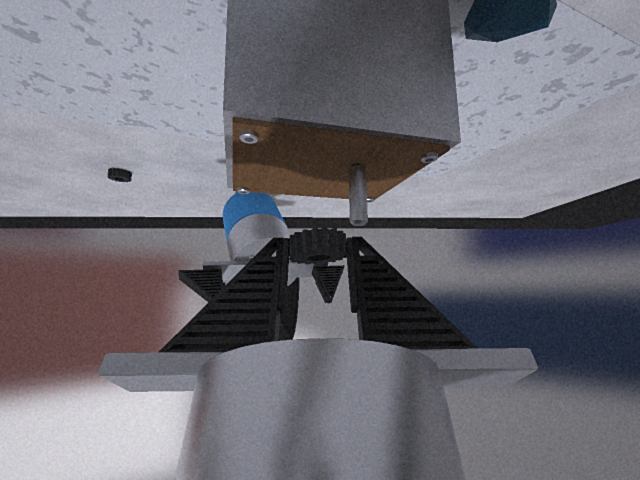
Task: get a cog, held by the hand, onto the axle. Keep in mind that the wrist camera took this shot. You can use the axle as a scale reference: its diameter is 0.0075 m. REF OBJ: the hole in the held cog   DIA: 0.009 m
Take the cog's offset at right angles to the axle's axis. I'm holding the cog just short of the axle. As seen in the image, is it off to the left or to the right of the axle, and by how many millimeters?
To the left, 16.6 mm
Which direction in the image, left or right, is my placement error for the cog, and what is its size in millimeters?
Left, 16.6 mm
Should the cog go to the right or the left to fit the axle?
It should go to the right.
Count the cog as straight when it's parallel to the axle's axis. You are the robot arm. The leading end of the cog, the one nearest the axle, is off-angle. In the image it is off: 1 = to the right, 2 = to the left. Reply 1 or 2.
2
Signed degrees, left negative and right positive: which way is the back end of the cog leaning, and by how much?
+4°
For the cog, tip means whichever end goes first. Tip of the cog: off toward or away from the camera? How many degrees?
Away, 7°
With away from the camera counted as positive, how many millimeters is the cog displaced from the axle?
-8.6 mm
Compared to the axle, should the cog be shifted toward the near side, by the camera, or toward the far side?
Toward the far side, 8.6 mm.
